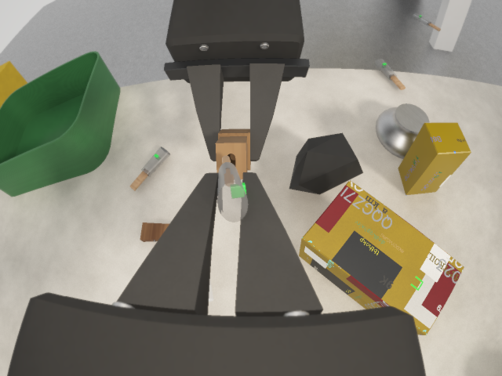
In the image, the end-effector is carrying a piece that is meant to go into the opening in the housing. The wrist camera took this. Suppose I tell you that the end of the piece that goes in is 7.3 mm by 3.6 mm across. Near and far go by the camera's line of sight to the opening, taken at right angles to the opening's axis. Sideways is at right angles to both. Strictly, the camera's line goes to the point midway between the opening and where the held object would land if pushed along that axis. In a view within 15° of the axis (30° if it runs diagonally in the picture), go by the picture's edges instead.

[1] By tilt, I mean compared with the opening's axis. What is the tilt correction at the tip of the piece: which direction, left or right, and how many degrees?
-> Right, 8°
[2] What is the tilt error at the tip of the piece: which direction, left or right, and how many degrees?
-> Left, 8°
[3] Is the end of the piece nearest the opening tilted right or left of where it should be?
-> left
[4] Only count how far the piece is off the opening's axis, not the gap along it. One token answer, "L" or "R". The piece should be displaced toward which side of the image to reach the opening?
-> R
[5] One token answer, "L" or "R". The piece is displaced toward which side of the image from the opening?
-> L
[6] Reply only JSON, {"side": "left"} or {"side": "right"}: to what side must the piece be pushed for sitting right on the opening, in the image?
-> {"side": "right"}
